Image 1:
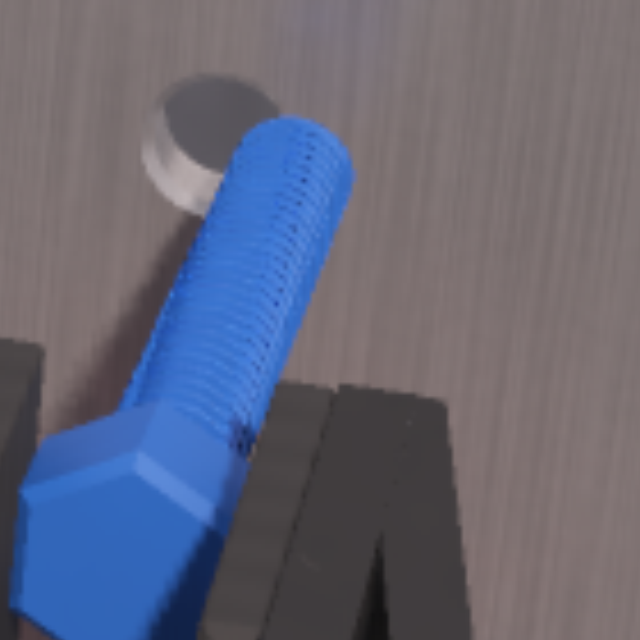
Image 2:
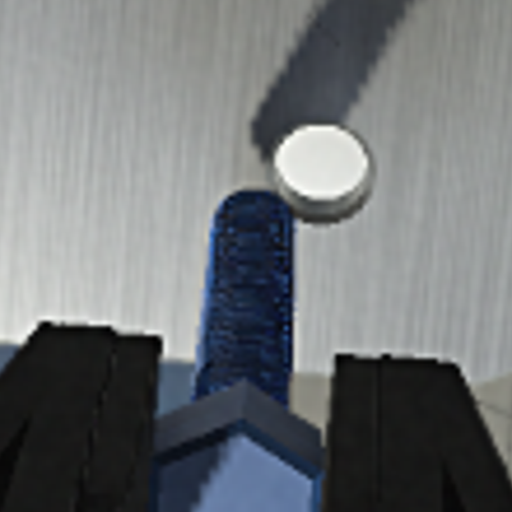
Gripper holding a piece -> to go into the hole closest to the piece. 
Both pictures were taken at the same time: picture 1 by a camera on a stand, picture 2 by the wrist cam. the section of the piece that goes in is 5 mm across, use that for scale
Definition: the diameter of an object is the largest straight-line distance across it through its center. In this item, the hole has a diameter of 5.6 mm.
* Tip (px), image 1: [293, 171]
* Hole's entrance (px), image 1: [220, 145]
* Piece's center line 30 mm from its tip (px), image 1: [161, 484]
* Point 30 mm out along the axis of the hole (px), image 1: [102, 463]
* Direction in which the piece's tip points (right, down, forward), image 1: [0.30, -0.36, 0.88]
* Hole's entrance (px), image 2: [320, 172]
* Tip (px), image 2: [253, 225]
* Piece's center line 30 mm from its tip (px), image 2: [238, 445]
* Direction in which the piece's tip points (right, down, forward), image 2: [0.01, -0.24, 0.97]
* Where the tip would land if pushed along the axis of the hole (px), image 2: [258, 195]
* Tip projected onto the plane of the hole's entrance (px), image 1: [310, 118]
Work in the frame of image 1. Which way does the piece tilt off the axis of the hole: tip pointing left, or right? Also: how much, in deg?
Right, 1.6 degrees
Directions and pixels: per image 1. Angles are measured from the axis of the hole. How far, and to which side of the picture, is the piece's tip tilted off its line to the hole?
1.6° to the right
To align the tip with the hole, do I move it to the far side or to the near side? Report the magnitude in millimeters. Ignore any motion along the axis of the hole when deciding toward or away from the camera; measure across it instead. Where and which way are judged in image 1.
Far side, 2.5 mm
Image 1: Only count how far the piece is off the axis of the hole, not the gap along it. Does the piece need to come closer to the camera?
No.
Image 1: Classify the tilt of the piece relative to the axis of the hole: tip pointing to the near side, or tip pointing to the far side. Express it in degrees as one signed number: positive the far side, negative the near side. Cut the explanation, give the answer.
0.8
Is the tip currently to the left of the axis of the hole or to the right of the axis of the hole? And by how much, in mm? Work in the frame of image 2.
Left, 3.5 mm
